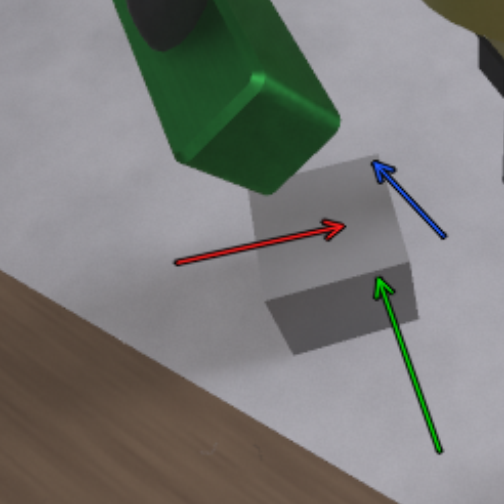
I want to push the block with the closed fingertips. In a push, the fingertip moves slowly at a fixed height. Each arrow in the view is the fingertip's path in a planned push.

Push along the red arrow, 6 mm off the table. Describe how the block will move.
It slides, and turns clockwise by about 45° (seen from above).
